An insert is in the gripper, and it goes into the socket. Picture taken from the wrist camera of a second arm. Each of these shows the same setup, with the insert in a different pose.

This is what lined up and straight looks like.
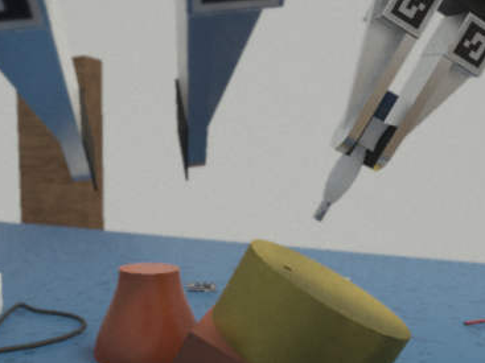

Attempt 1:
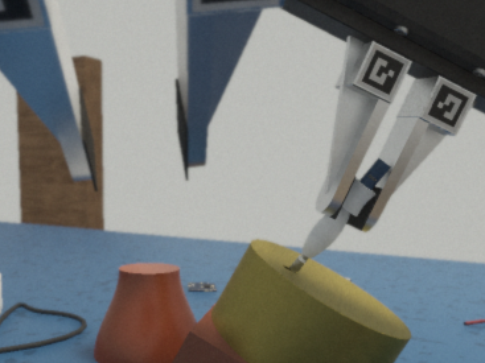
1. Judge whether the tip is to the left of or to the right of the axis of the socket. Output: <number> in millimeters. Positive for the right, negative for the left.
2

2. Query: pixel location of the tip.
[293, 270]

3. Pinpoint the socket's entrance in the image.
[287, 268]

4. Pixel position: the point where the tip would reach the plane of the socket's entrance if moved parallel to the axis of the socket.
[292, 271]

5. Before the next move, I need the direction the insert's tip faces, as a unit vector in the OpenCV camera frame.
[-0.57, 0.75, 0.35]

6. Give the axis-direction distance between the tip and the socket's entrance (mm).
1 mm
